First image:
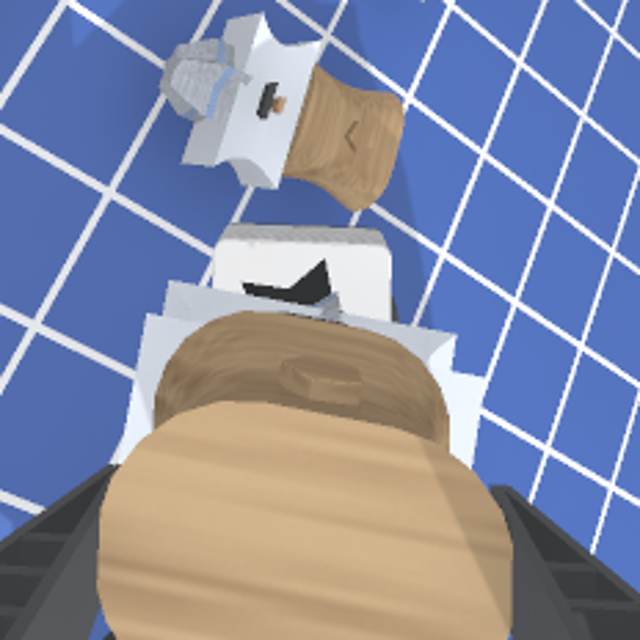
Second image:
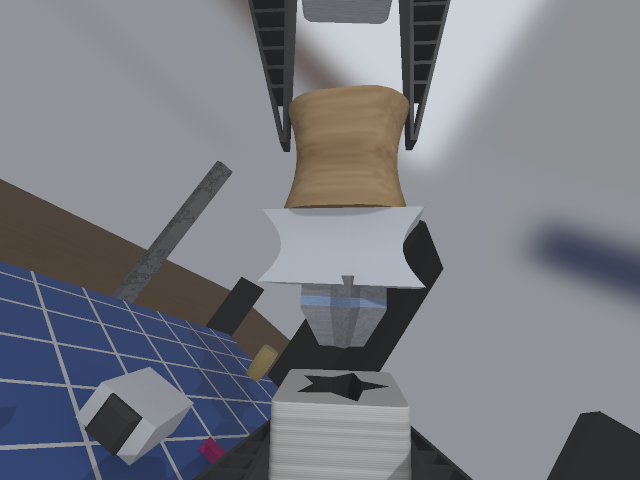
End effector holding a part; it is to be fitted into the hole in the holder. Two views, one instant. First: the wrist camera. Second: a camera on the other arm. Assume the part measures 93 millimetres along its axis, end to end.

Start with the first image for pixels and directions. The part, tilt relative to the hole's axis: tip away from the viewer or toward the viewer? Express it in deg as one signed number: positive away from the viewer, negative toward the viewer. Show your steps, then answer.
If it were straight, the part would be seen about 17° from end-on
It's seen about 15° from end-on
Its tail end leans 17 - 15 = 2° toward the viewer, so its tip points away from the viewer
Answer: 2

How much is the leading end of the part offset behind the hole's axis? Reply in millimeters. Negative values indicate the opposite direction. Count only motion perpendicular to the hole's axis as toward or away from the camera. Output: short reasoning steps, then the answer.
The first image: tip at [299, 343], hole at [300, 328]
The second image: tip at [340, 344], hole at [340, 384]
Let g be the gap along the axis, d the offset away from the first image's camera, and s the offset to the right in the first image
s ≈ 0.0 mm
In the first image it looks 3.2 mm out along the axis: 0.27 g + 0.96 d = 3.2
In the second image it looks 13.5 mm out along the axis: 0.96 g - 0.27 d - 0.01 s = 13.5
Solving: g = 13.9 mm, d = -0.6 mm
Answer: -0.6

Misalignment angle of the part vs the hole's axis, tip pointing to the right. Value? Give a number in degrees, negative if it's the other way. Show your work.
Tip at [299, 343]
50 mm back along its center line: [301, 429]
If it were straight, that would be at [295, 434]
The difference has a component of 5.9 px to the right
At about 6.05 px/mm, that's 5.9 / 6.05 = 1.0 mm
Its tail end leans asin(1.0 / 50) = 1° that way, so its tip points to the left
Answer: -1

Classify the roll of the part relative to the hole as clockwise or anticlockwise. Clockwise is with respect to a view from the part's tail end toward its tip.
Clockwise

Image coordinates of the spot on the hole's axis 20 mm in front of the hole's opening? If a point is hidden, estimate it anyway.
[298, 355]

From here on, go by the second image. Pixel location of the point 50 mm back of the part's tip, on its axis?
[344, 213]

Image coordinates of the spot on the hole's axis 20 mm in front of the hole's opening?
[340, 327]

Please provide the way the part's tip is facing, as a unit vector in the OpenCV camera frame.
[-0.04, 0.99, -0.16]

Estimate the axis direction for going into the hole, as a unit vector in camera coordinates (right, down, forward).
[-0.02, 0.99, -0.15]

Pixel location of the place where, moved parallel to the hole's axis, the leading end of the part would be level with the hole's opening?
[340, 384]

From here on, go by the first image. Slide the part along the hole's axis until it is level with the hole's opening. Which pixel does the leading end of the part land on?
[300, 326]
